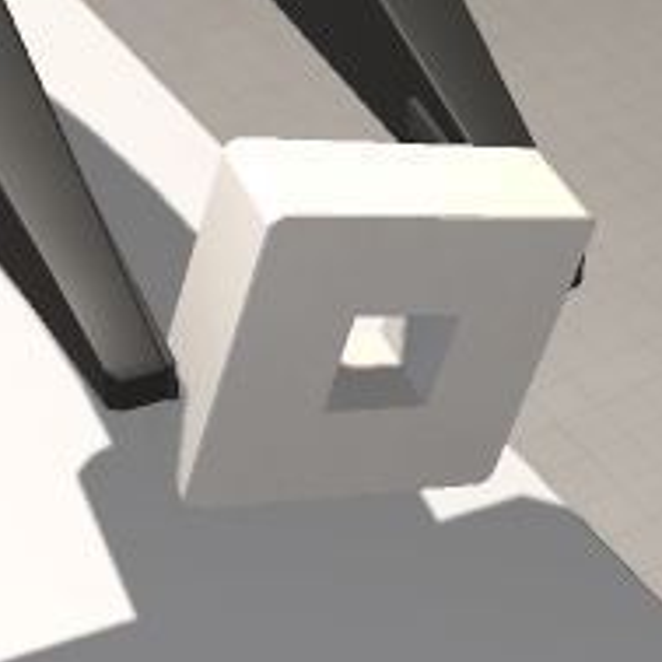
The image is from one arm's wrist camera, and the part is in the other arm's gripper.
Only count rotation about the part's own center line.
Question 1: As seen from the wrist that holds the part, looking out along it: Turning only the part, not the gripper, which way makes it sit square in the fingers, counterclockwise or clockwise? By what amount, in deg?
Clockwise, 17°

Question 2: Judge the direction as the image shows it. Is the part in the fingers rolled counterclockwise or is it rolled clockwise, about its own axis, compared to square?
Clockwise
